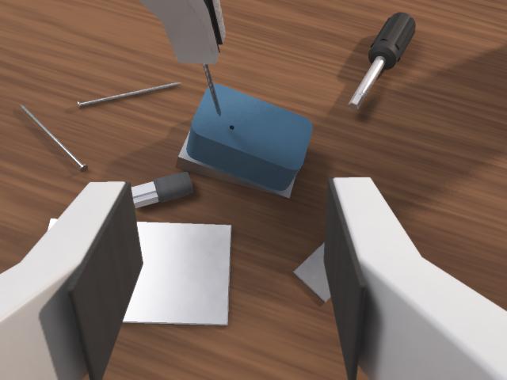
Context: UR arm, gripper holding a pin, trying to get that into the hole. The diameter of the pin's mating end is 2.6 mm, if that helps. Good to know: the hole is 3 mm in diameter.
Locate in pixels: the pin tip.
(220, 116)
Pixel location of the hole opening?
(232, 127)
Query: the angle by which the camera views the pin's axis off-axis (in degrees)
42 degrees
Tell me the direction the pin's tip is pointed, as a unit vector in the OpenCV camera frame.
[0.13, 0.51, 0.85]
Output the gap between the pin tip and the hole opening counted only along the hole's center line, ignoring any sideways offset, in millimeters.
7.1 mm
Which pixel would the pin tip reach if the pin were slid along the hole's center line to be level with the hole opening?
(218, 123)
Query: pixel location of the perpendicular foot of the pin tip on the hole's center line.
(234, 120)
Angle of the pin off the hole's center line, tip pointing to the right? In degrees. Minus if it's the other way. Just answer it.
21
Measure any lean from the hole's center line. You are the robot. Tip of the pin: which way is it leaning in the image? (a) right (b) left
a
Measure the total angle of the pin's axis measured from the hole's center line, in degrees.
21 degrees
